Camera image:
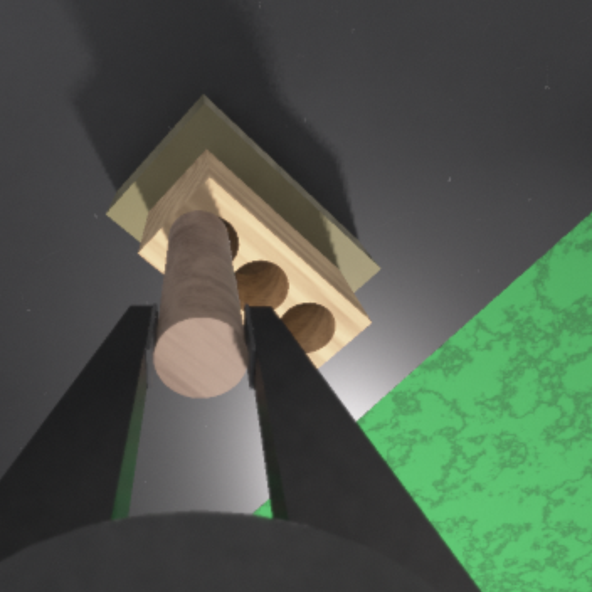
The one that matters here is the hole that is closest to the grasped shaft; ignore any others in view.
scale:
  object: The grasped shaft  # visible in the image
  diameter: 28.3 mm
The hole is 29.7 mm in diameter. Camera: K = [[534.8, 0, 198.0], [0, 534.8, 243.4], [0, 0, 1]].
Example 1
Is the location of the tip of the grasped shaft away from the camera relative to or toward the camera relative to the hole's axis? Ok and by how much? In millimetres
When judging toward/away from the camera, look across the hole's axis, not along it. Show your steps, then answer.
Leading end at [198, 238], hole at [208, 244]
Gap along the axis ≈ 0.2 mm
Pushed straight in, it lands at [198, 238]
Its miss has a component of 6.4 px toward the camera
Scale that way ≈ 1.97 px/mm
Offset = 6.4 / 1.97 = 3.2 mm
Answer: Toward, 3.2 mm
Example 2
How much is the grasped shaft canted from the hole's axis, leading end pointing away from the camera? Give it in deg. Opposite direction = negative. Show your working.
Leading end at [198, 238]
50 mm back along its center line: [199, 285]
If it were straight, that would be at [199, 285]
The difference has a component of 0.0 px toward the camera
At about 2.34 px/mm, that's 0.0 / 2.34 = 0.0 mm
Its rear end leans asin(0.0 / 50) = 0° that way
Answer: 0
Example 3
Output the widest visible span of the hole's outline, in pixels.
62 px
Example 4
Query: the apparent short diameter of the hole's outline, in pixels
58 px
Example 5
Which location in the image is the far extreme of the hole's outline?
[209, 272]
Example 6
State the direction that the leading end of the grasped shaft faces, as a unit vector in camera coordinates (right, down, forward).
[-0.01, -0.37, 0.93]
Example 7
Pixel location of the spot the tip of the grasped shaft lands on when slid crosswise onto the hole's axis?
[208, 244]
